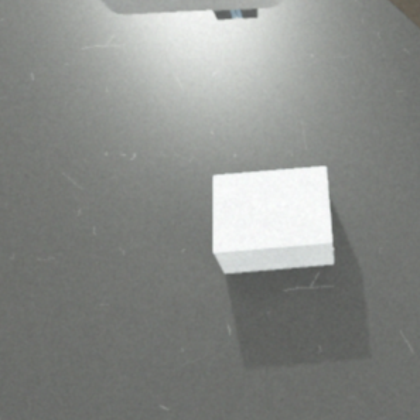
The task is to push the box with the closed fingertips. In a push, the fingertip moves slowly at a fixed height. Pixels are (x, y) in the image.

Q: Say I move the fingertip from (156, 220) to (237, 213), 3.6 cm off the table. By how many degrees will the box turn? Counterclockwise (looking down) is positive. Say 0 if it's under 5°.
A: 0
